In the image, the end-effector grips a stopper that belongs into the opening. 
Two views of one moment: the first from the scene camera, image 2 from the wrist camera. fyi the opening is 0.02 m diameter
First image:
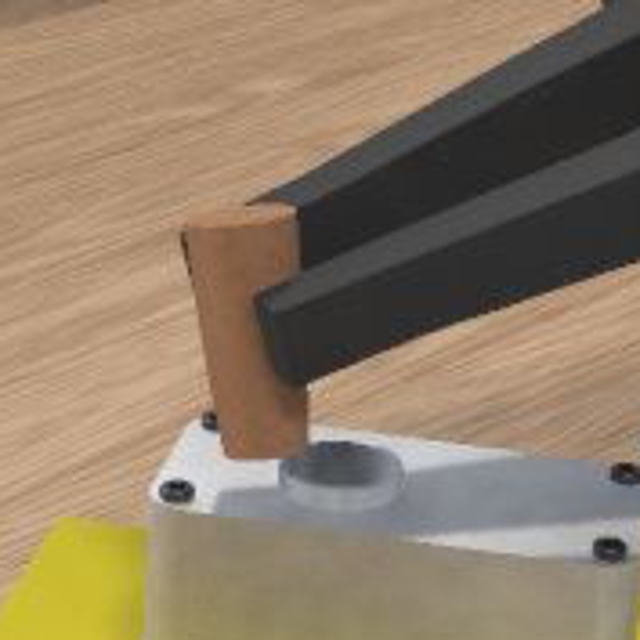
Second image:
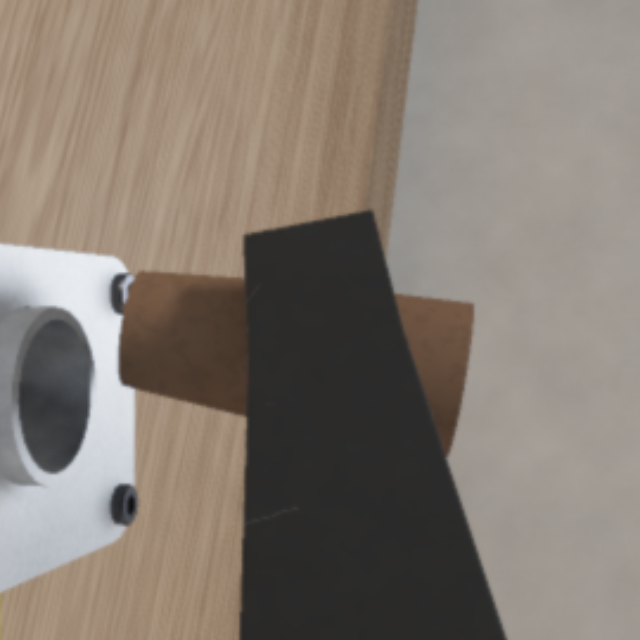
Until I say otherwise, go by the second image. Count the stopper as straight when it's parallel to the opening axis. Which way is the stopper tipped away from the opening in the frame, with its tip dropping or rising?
rising

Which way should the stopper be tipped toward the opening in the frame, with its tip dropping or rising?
dropping

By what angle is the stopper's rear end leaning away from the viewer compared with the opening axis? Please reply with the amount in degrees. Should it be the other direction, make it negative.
12

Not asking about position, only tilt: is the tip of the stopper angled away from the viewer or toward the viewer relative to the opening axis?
Toward

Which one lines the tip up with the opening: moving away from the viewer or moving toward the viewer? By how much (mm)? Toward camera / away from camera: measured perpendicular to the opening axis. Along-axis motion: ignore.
Toward, 12.3 mm

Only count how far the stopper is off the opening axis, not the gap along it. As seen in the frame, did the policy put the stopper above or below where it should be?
Above

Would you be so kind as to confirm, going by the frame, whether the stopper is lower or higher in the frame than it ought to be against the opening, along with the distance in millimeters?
Higher, 9.2 mm
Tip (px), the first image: (266, 449)
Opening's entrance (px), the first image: (341, 463)
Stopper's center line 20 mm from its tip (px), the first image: (254, 344)
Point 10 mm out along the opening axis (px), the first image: (344, 415)
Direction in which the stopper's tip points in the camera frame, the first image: [0.10, 0.98, 0.16]
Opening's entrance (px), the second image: (57, 396)
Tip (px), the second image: (133, 328)
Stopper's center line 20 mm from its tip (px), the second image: (276, 351)
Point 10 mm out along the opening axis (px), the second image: (127, 398)
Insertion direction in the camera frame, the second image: [-0.93, -0.02, 0.36]
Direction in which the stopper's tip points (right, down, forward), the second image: [-0.97, -0.16, 0.16]
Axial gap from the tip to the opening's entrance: 5.1 mm
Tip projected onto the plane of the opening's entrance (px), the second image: (100, 328)
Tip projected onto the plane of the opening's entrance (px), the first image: (265, 473)

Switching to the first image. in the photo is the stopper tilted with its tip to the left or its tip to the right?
right

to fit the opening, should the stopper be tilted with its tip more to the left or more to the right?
left
